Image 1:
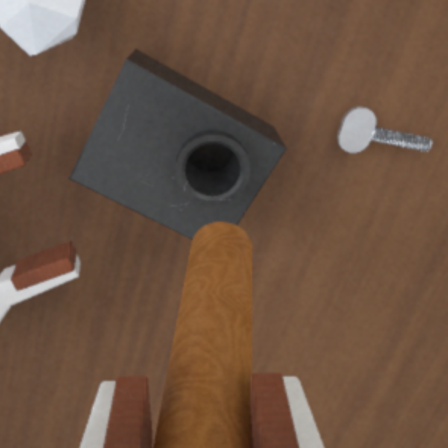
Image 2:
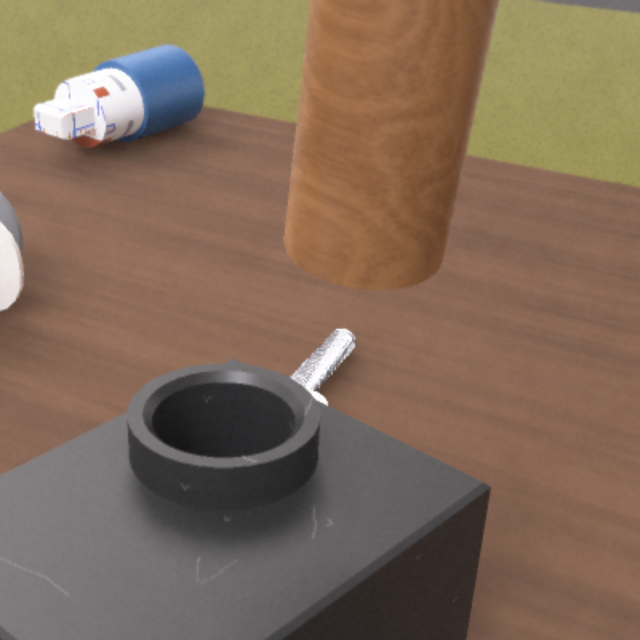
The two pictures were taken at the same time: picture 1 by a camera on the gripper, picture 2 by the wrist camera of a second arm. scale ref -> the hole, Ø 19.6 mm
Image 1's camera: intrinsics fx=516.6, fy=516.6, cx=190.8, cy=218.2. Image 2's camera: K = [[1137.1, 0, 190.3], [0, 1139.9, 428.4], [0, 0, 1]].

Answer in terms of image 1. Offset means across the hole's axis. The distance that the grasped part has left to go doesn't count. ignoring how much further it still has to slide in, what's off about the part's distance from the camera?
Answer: it's too far

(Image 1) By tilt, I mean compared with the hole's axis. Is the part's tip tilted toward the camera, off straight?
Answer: Yes.

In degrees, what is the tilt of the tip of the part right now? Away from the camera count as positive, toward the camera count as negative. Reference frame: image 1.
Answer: -4°

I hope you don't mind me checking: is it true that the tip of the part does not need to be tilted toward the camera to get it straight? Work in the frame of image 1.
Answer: Yes

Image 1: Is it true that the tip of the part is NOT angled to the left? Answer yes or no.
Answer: yes
